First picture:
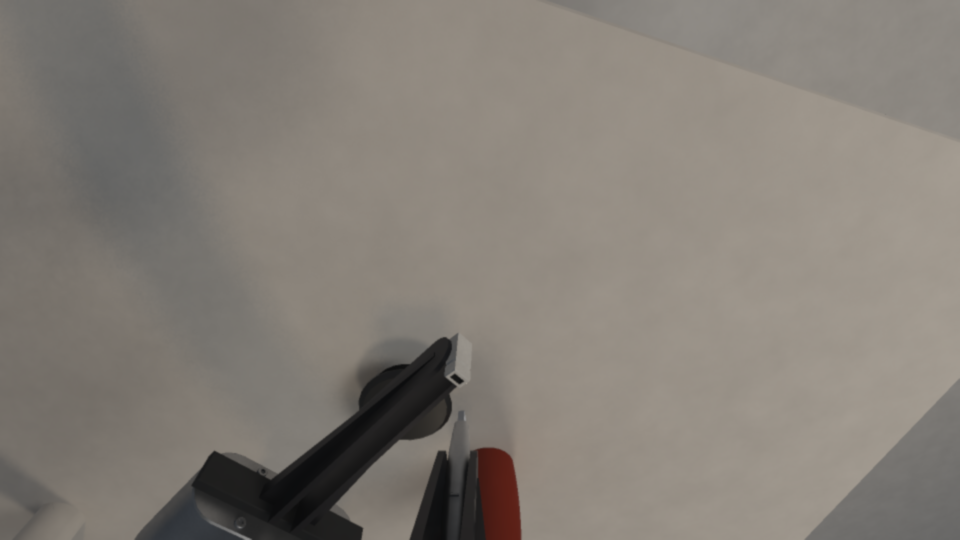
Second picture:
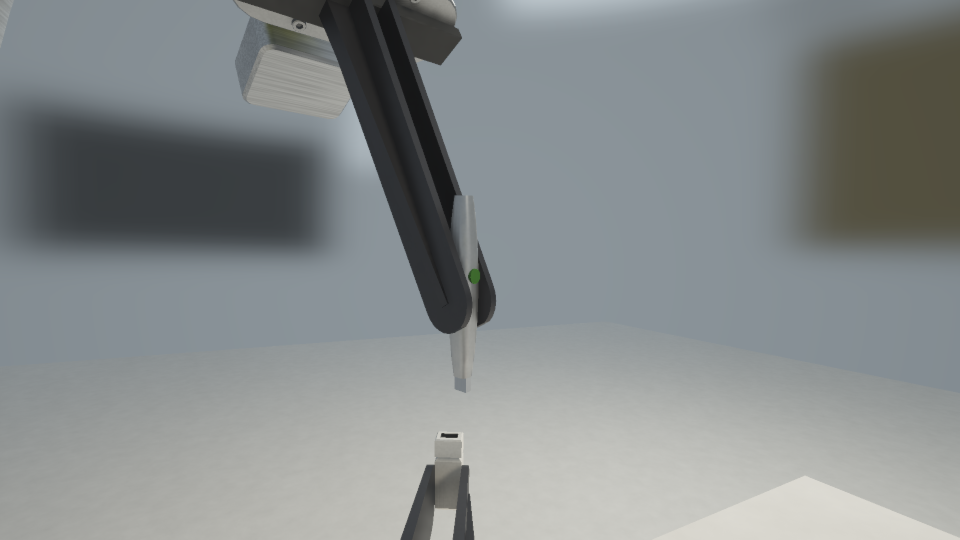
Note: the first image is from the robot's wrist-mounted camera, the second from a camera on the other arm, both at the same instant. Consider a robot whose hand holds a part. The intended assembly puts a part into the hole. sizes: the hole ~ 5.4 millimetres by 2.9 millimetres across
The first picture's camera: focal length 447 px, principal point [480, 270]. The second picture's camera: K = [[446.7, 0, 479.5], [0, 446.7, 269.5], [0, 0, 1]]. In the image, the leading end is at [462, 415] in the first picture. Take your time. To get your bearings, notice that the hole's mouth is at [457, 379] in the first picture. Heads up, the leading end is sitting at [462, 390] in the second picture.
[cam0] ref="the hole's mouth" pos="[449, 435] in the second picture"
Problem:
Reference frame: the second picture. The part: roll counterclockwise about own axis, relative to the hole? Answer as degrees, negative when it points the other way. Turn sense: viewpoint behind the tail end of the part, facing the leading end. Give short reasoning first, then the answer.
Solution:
Across its leading end, its midline runs from [456, 388] to [468, 392]
Matched to the hole, that would run from [454, 389] to [470, 390]
So it's rolled about 37° clockwise
Answer: -37

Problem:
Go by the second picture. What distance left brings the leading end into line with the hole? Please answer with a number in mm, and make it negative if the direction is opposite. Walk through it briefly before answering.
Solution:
Leading end at [462, 390], hole at [449, 435]
Gap along the axis ≈ 15.0 mm
Pushed straight in, it lands at [462, 436]
Its miss has a component of 12.8 px right
Scale that way ≈ 3.2 px/mm
Offset = 12.8 / 3.2 = 4.0 mm
Answer: 4.0

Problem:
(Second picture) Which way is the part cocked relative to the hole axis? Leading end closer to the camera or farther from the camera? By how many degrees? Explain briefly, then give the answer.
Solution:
If it were straight, the part would be seen about 68° from end-on
It's seen about 68° from end-on
Its tail end leans 68 - 68 = 0°
Answer: 0 degrees
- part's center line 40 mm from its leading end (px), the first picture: [454, 526]
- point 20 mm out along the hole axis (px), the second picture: [449, 373]
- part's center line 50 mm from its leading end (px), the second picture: [463, 227]
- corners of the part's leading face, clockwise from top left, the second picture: [454, 389], [459, 387], [470, 391], [465, 393]
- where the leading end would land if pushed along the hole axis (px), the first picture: [464, 385]
